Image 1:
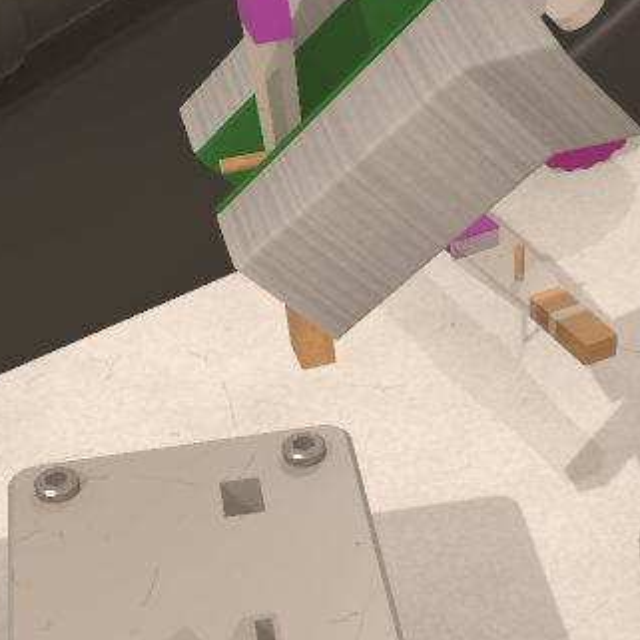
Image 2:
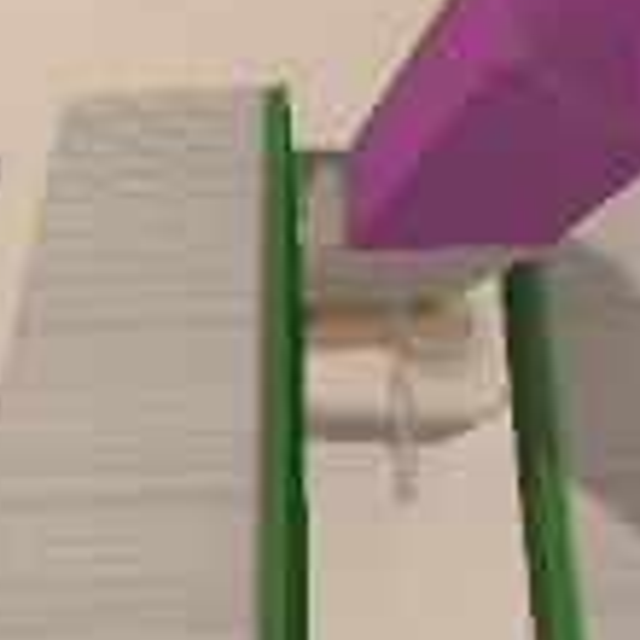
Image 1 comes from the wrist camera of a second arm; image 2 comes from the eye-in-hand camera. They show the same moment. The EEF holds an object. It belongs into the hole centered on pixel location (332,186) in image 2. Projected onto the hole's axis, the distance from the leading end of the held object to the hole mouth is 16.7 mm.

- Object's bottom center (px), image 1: (313, 354)
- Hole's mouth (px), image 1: (242, 496)
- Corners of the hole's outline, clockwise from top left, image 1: (219, 482), (258, 476), (265, 511), (224, 517)
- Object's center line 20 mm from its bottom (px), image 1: (286, 172)
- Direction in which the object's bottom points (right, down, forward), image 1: [0.10, 0.83, 0.55]
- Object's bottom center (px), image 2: (337, 316)
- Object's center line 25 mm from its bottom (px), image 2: (409, 240)
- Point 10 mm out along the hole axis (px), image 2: (339, 160)
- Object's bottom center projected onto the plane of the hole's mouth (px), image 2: (325, 342)
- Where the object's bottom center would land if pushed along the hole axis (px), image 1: (325, 484)
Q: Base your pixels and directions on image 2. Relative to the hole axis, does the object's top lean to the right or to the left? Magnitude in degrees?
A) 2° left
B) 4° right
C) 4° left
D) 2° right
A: B
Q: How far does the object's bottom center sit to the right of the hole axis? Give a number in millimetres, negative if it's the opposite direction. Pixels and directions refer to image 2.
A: -0.5
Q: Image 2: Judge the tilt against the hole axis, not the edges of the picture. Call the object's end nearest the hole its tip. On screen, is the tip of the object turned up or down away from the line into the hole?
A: down
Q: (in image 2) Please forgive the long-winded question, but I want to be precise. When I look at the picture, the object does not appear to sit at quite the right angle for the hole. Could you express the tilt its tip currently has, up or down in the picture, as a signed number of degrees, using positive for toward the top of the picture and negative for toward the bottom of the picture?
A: -2°
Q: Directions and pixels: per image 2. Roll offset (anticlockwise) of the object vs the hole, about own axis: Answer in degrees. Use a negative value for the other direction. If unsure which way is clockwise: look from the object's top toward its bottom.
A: 5
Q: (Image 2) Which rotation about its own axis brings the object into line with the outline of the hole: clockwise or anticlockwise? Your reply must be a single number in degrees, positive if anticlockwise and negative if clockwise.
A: -5
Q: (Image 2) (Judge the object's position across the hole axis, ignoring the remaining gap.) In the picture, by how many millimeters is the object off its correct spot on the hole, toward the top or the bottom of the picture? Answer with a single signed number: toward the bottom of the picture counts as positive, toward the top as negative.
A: +8.9 mm
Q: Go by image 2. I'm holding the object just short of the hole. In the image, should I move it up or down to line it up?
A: up
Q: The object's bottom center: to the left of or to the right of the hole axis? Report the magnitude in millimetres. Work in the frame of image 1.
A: 8.9 mm right
